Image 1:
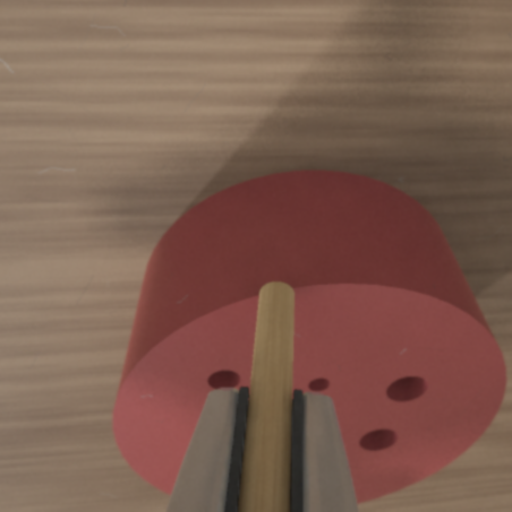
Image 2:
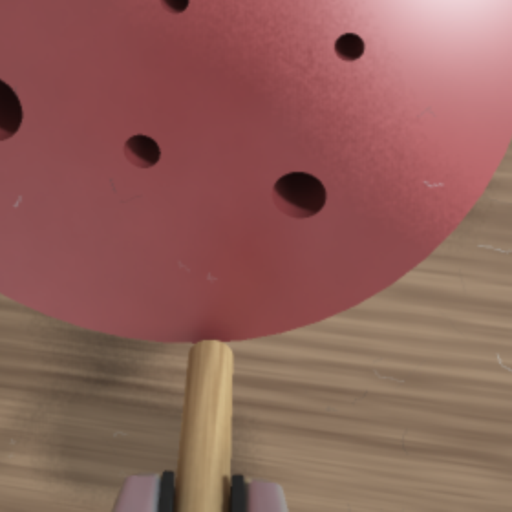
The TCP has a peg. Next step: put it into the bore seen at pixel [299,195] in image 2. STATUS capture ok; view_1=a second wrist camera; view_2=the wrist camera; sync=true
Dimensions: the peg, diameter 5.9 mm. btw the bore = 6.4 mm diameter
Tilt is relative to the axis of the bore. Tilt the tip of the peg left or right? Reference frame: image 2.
Right
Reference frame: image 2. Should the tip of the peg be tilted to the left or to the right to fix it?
The tip should be tilted to the right.
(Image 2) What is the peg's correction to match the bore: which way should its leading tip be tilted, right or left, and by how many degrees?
Right, 6 degrees
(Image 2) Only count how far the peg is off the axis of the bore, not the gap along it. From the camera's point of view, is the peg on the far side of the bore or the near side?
The far side
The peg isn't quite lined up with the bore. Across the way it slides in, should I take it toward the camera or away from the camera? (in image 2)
toward
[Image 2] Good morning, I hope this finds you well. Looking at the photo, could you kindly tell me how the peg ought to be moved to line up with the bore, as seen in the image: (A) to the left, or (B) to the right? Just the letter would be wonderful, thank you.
B
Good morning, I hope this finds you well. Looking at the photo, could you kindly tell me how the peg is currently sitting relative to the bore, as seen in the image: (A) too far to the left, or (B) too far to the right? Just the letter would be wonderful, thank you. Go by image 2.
A
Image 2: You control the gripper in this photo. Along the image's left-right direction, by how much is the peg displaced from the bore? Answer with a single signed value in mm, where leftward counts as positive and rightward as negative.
+8.0 mm
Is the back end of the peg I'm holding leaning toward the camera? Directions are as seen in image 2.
No.
